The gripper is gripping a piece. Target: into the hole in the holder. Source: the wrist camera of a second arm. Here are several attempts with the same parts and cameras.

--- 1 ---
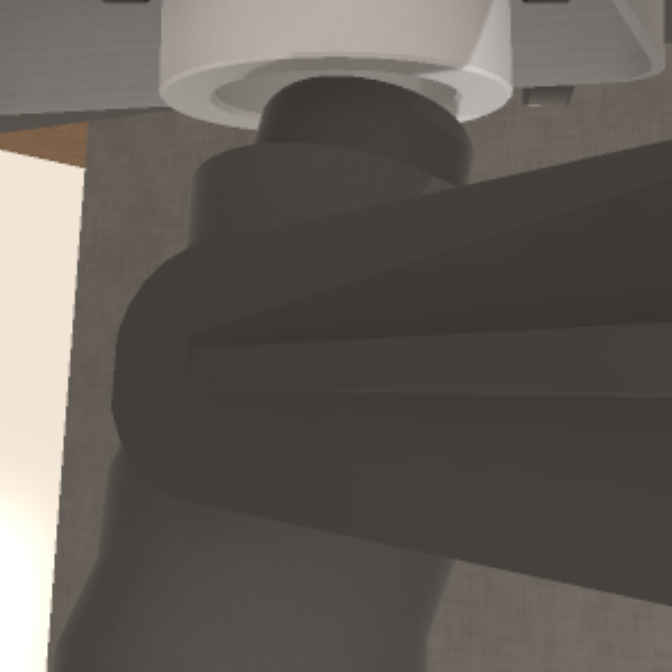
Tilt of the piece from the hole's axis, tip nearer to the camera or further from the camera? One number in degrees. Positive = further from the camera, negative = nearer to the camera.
17
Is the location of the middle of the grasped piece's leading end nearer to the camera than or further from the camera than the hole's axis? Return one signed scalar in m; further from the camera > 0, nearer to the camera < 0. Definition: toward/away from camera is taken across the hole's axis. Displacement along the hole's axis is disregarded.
-0.0026
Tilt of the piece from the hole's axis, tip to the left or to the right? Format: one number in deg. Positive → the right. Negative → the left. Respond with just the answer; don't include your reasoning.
12
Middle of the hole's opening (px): (335, 100)

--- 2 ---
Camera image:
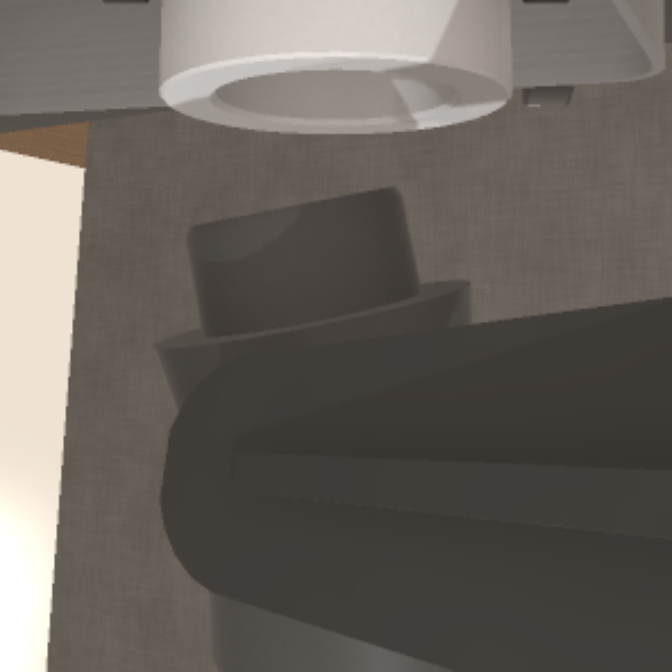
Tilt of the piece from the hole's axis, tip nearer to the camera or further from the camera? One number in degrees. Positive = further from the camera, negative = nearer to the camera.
-8
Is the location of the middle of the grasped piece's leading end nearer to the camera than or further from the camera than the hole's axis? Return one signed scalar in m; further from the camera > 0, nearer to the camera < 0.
-0.0050
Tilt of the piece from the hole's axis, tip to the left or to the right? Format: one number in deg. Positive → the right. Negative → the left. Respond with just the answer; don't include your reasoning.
-11
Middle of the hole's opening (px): (335, 100)

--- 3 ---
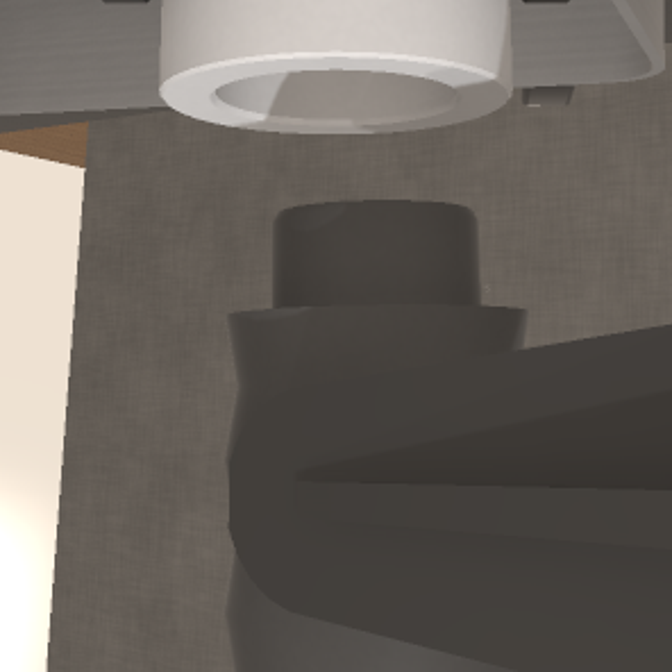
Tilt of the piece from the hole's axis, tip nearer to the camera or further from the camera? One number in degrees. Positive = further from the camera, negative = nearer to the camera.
-1
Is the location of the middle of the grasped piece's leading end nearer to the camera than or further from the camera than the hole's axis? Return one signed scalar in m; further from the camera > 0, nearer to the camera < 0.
0.0053
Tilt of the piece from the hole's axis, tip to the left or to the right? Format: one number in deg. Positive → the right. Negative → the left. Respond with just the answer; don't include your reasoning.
-1
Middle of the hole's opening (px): (335, 100)

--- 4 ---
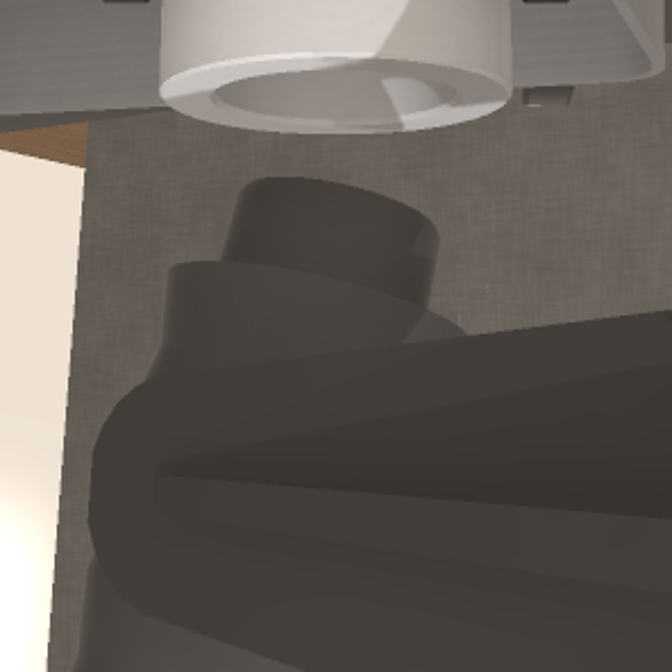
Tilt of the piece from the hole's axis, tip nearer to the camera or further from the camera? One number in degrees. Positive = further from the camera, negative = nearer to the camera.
8
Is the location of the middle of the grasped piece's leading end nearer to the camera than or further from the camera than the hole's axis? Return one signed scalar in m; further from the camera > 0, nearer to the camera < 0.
0.0025
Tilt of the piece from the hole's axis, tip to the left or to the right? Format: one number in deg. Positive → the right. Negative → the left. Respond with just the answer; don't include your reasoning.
13
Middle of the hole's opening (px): (335, 100)
